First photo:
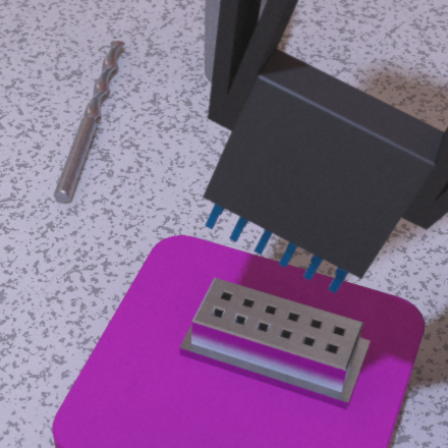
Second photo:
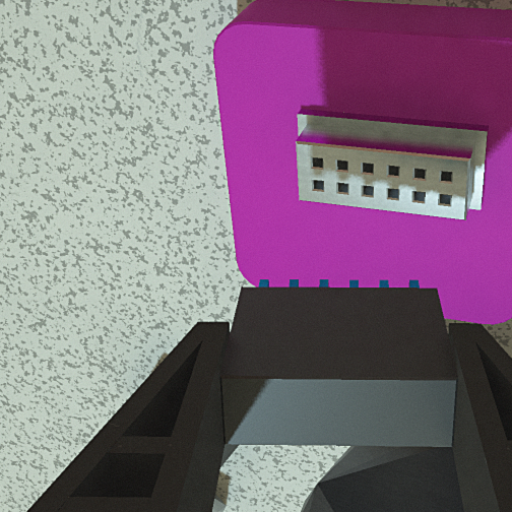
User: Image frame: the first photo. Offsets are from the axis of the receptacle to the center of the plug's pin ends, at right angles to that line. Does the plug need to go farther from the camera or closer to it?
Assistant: Farther from the camera, by 6 mm.

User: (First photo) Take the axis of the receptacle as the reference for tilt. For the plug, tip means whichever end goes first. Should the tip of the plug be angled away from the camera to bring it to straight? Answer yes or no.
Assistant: yes

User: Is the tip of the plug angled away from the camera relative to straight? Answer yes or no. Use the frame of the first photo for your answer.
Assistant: no

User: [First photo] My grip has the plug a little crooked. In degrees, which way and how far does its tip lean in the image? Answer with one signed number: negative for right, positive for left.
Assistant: 17°

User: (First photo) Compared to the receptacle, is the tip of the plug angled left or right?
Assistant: Left.

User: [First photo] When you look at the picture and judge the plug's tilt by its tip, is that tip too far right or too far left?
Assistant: The tip is too far left.

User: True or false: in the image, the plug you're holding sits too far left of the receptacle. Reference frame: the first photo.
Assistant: True

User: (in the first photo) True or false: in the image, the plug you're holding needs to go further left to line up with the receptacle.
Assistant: False

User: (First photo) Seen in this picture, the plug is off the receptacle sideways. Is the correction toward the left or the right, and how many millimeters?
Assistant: Toward the right, 2 mm
